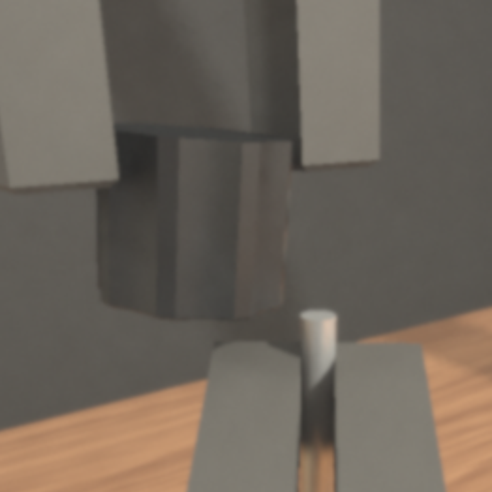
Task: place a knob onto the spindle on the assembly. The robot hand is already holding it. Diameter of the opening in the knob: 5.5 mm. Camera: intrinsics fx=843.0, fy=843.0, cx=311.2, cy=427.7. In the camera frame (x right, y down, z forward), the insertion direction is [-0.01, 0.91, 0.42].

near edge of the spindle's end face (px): (319,320)
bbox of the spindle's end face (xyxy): [300, 310, 335, 320]
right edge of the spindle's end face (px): (335,315)
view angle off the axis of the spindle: 73°
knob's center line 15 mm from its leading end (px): (192,194)
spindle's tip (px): (318,315)
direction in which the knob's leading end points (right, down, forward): [-0.08, 0.92, 0.38]
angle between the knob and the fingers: 7°
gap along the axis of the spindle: 2.3 mm
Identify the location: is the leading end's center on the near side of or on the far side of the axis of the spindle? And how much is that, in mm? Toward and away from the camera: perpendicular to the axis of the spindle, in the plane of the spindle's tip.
2.6 mm to the far side
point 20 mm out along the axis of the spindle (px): (319,177)
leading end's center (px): (190,297)
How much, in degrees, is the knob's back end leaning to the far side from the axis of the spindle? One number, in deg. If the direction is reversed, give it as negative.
2
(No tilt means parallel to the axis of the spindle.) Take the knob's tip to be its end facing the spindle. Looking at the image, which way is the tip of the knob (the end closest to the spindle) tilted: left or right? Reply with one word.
left
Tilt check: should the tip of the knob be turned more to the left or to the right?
right
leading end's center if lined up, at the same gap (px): (318,300)
